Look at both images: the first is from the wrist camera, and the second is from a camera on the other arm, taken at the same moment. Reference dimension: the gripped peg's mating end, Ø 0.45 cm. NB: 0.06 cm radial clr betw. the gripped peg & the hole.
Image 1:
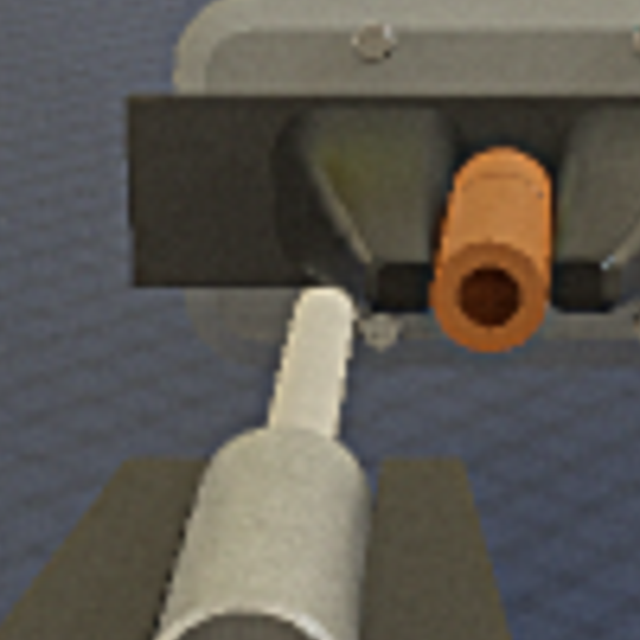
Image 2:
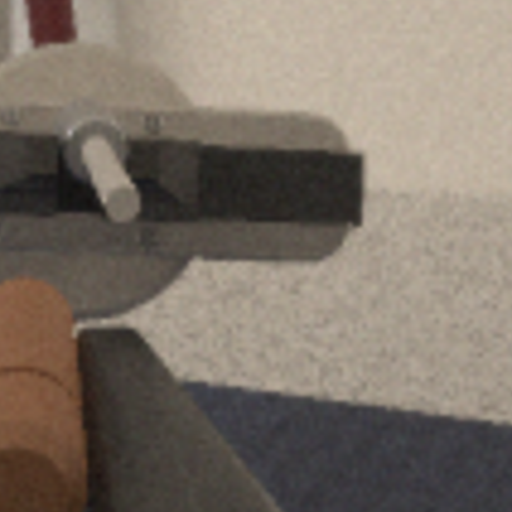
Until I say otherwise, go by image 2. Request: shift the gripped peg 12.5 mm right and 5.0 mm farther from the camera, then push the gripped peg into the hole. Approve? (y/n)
No. That move goes the wrong way. Tilt the gripped peg's back end 2° right, pivoting on its tip. Shift the gripped peg 12.5 mm left and 5.0 mm farther from the camera. Then guide it straight in.
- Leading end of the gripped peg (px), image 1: (324, 314)
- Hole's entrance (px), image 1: (489, 297)
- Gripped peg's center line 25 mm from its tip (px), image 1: (302, 424)
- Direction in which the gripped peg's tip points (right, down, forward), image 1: [-0.06, -0.35, 0.93]
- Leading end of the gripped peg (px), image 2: (123, 204)
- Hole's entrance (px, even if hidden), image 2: (23, 327)
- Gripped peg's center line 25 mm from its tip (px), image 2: (105, 168)
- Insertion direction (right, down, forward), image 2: [0.03, 0.10, -0.99]
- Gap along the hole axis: 28.8 mm
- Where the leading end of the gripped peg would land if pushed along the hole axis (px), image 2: (141, 265)
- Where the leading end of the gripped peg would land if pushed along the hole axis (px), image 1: (356, 222)
